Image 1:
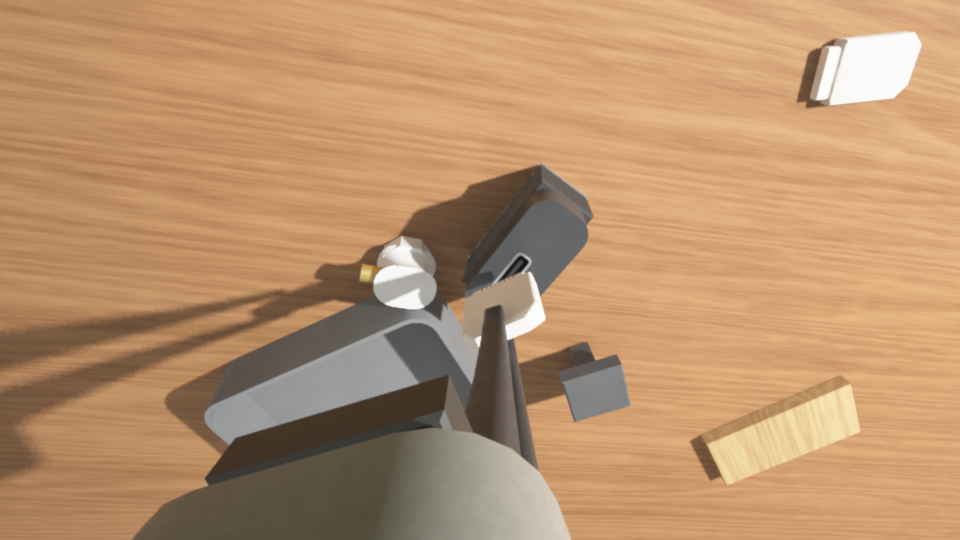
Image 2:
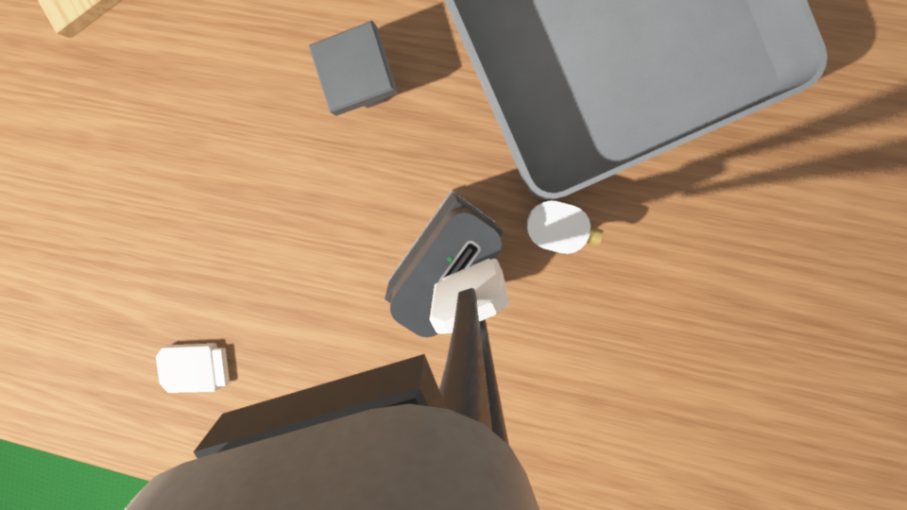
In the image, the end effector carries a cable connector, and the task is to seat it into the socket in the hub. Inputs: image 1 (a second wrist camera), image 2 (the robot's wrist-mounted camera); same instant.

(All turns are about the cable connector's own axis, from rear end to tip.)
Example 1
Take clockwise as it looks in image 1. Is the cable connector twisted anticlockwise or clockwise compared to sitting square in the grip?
anticlockwise

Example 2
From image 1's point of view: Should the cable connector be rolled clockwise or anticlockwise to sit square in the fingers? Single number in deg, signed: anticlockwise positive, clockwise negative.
-6

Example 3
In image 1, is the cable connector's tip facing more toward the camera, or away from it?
away

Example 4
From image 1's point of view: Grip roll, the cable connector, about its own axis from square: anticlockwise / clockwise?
anticlockwise
